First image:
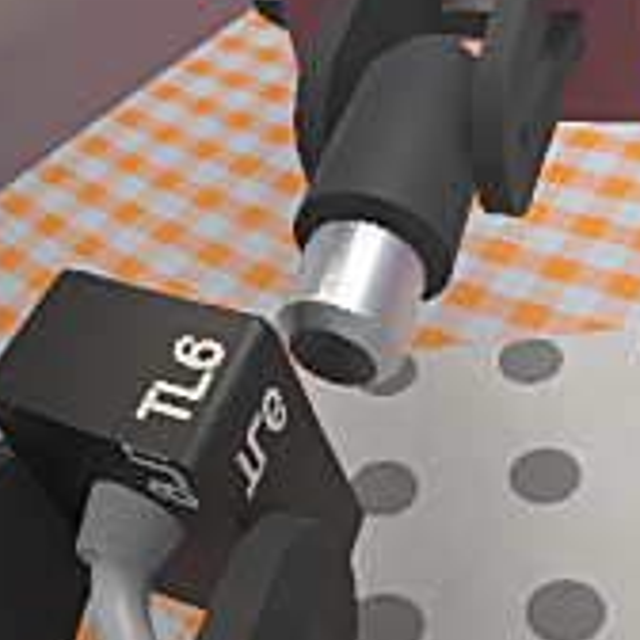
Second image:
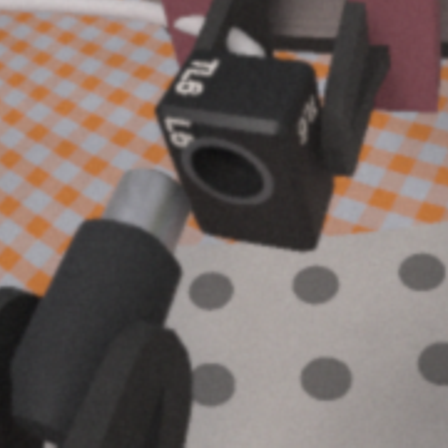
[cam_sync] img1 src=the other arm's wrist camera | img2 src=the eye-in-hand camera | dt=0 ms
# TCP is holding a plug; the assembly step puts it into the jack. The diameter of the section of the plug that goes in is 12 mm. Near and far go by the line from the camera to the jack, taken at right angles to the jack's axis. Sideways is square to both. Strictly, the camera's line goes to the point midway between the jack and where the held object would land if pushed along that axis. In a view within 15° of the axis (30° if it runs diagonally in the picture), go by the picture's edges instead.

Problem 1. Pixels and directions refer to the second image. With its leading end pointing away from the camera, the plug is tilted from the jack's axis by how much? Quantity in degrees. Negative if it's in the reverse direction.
1.9
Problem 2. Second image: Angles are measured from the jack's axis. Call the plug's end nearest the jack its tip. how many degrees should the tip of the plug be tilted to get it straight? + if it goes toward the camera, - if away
+1.9°
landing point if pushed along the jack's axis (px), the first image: (313, 400)
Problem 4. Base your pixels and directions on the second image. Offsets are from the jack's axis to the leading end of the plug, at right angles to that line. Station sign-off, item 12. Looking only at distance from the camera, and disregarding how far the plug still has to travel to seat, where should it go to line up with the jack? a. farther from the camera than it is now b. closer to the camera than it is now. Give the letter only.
b
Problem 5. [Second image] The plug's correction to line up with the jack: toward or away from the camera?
Toward
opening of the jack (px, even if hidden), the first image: (211, 372)
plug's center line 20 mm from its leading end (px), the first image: (386, 210)
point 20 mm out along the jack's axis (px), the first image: (291, 226)
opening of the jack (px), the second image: (226, 172)
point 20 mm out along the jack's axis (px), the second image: (181, 272)
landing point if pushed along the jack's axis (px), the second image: (171, 164)
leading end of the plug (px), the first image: (332, 358)
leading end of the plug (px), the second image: (159, 186)
